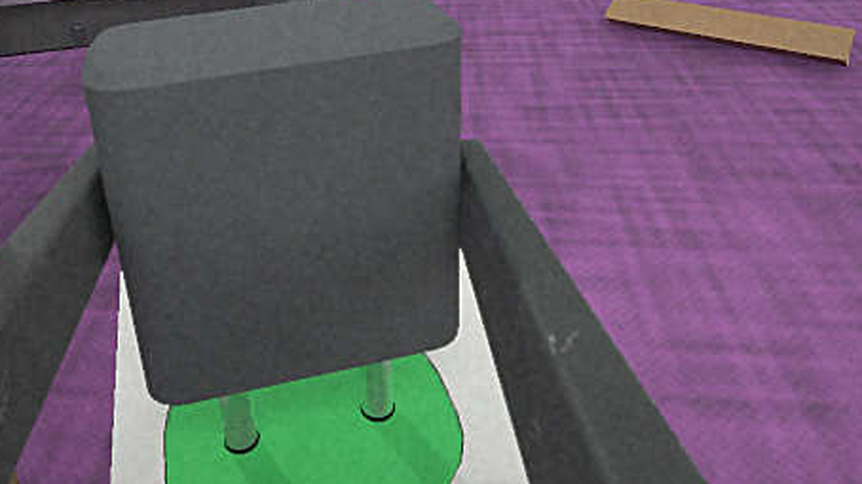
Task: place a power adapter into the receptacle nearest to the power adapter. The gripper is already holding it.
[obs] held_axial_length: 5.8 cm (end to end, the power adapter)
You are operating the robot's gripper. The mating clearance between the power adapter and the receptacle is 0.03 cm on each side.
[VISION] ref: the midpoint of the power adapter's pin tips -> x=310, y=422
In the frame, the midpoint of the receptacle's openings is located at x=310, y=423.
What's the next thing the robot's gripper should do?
It's lined up and straight, so guide it straight in.

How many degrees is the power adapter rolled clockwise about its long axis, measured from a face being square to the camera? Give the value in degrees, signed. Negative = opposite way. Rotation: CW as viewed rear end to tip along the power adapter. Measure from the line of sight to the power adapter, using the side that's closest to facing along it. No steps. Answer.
-7

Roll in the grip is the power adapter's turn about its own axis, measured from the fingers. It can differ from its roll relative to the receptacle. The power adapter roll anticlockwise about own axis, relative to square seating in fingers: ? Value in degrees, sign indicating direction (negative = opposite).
12

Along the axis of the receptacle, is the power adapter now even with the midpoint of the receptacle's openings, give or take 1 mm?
yes
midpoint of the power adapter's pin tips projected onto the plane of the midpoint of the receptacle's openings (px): x=310, y=423
